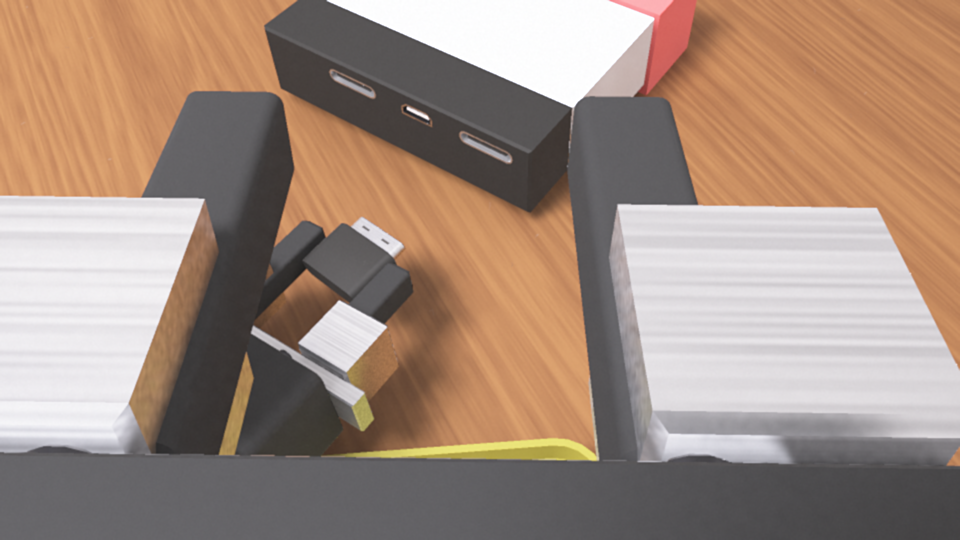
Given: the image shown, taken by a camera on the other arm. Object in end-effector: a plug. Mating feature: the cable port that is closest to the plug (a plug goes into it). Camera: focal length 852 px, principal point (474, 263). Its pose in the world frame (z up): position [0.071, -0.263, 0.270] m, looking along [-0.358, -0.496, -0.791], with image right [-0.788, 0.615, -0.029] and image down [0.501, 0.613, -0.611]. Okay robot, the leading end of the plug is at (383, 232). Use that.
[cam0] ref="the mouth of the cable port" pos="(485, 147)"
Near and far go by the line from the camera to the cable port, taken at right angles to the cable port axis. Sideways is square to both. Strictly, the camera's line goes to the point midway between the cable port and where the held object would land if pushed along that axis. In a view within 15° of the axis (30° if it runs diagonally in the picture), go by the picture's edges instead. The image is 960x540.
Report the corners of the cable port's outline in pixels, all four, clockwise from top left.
(461, 131), (510, 154), (510, 163), (461, 140)
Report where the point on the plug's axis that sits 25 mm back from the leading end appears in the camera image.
(333, 280)
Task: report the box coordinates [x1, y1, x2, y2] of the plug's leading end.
[360, 214, 406, 250]
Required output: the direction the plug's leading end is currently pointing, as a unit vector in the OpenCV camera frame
[0.66, -0.68, 0.32]
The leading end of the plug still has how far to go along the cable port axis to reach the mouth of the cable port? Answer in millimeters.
58.1 mm
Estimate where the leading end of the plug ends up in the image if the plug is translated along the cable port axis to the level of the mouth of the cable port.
(476, 137)
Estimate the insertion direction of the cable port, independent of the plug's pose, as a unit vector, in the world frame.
[-0.96, -0.29, 0.00]
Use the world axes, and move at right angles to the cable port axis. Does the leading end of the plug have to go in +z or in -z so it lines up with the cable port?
-z
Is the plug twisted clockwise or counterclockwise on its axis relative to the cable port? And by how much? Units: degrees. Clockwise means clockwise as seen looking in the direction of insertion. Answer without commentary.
counterclockwise, 5°
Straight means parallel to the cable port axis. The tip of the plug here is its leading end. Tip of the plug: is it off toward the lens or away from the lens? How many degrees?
Toward the lens, 10°
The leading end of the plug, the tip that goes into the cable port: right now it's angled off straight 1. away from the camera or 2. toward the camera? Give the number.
2
